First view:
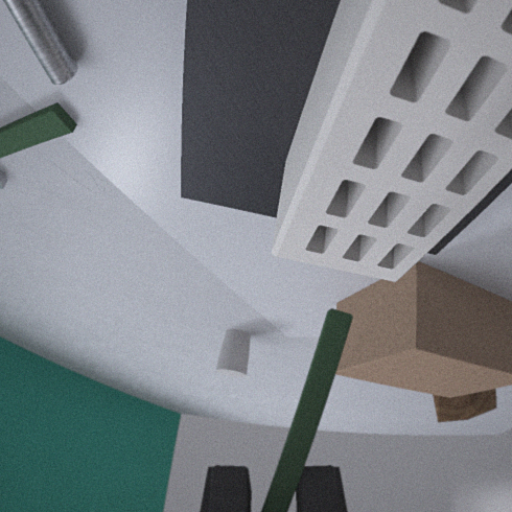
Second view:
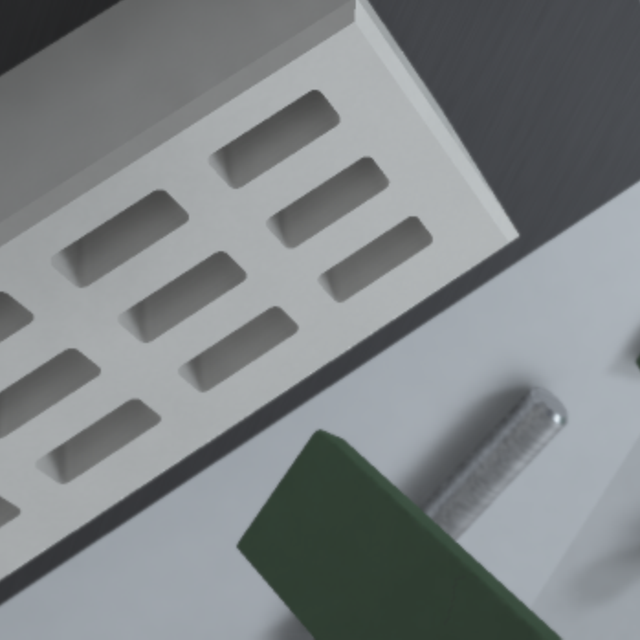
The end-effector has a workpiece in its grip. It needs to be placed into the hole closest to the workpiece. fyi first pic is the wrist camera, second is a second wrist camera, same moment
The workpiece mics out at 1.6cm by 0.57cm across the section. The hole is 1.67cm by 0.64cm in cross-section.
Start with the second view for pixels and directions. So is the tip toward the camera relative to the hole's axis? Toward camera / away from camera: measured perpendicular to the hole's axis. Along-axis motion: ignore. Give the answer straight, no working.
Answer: Yes

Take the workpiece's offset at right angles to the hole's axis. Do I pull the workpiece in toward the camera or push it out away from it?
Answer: Push it out away from the camera, 3.1 mm.

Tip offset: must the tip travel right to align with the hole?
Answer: No

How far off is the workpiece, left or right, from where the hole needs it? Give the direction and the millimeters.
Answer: 2.3 mm right

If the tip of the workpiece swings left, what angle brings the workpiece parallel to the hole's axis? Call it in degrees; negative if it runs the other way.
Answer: -22

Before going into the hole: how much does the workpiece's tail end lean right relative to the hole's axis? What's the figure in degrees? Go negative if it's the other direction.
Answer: +22

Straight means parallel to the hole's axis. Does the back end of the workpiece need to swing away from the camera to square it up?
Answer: Yes

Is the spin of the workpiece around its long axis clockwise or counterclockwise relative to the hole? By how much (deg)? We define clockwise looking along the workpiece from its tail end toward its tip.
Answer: 12° counterclockwise

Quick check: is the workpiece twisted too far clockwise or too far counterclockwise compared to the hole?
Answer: counterclockwise

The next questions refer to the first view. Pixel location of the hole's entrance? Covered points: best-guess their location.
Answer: (344, 199)

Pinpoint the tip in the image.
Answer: (339, 312)

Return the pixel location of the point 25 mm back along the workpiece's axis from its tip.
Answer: (308, 410)

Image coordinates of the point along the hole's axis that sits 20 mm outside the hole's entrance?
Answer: (340, 266)

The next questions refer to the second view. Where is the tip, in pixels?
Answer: (290, 490)

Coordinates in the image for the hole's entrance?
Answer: (239, 349)

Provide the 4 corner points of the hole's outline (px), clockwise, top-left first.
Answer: (174, 370), (276, 303), (301, 329), (202, 394)

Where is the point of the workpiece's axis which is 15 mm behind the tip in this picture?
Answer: (363, 565)

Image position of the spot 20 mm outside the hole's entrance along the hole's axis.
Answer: (261, 451)

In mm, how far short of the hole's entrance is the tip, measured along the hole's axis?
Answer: 30.3 mm

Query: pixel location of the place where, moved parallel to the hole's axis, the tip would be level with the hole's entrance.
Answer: (252, 328)

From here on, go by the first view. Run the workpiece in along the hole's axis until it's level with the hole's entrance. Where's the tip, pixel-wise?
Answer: (347, 208)
